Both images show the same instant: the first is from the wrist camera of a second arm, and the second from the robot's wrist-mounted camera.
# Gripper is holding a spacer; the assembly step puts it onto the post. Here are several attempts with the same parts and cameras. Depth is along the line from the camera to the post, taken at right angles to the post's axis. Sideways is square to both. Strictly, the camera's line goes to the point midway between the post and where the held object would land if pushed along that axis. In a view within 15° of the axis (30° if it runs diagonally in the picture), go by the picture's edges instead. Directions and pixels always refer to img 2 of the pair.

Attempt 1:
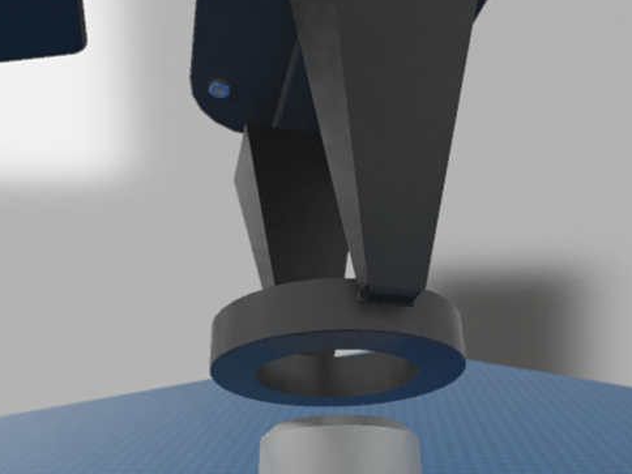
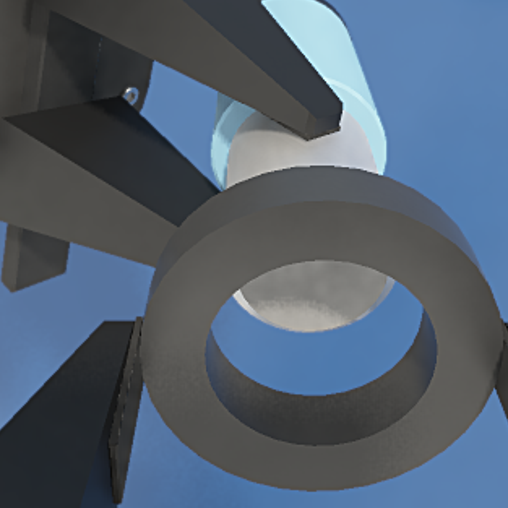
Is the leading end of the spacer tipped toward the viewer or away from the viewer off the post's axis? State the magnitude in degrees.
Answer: 0°

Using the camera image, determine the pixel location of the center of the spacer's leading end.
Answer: [315, 311]

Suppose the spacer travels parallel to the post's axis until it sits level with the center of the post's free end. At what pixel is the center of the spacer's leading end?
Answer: [310, 268]

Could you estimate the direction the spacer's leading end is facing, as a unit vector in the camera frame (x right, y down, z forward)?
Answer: [0.01, -0.35, 0.94]

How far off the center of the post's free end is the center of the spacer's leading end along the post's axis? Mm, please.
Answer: 9 mm

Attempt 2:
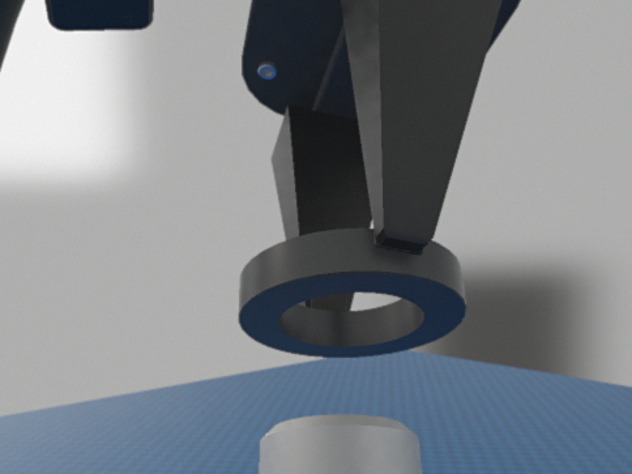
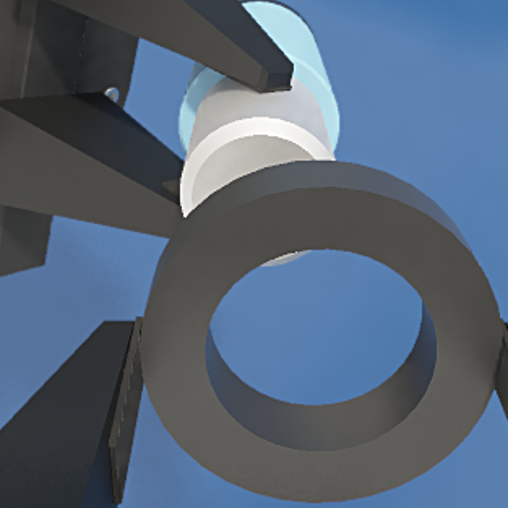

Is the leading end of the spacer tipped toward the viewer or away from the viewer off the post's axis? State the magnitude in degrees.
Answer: 0°

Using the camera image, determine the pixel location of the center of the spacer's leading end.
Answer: [315, 314]

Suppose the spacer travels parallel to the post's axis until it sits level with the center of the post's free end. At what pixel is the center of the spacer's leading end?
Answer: [304, 232]

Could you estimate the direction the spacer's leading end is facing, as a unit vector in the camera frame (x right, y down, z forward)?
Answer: [0.00, -0.25, 0.97]

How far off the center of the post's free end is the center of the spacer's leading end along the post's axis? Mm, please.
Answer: 21 mm

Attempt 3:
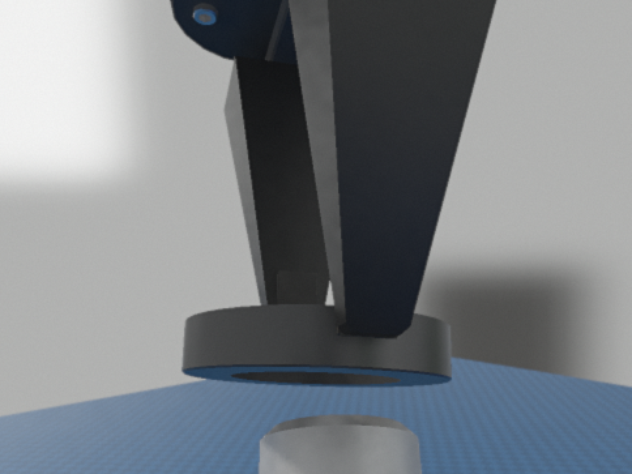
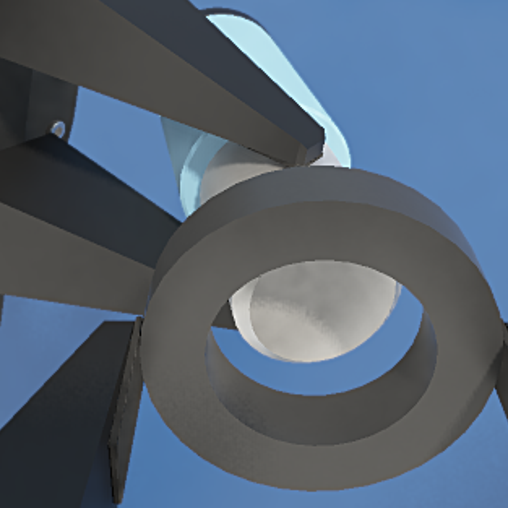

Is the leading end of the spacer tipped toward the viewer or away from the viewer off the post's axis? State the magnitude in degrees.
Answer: 5° away

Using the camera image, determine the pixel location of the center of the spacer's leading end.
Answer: [315, 311]

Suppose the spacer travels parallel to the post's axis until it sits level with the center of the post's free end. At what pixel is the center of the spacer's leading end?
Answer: [299, 276]

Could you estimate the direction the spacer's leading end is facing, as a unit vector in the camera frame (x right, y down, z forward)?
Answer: [0.01, -0.35, 0.94]

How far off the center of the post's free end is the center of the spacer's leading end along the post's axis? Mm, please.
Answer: 7 mm

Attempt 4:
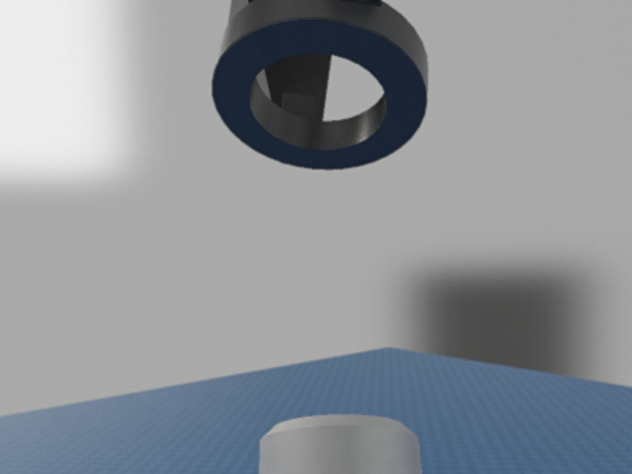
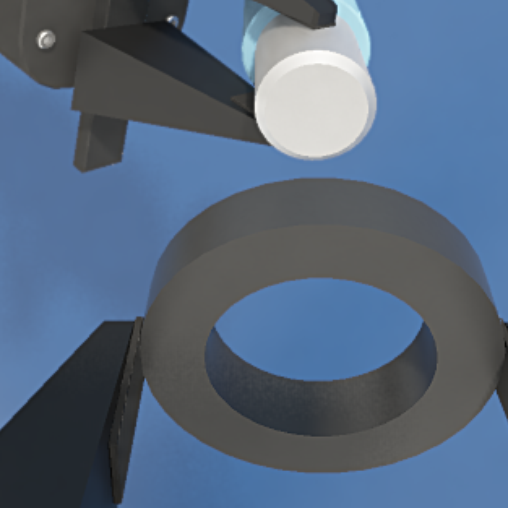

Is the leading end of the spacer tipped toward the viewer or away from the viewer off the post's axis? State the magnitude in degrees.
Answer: 7° toward

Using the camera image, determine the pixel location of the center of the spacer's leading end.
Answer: [317, 309]

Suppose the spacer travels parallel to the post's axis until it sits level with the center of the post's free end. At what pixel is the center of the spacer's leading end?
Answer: [293, 98]

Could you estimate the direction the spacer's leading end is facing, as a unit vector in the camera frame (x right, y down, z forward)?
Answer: [0.04, -0.48, 0.88]

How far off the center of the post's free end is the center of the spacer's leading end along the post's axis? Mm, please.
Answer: 61 mm
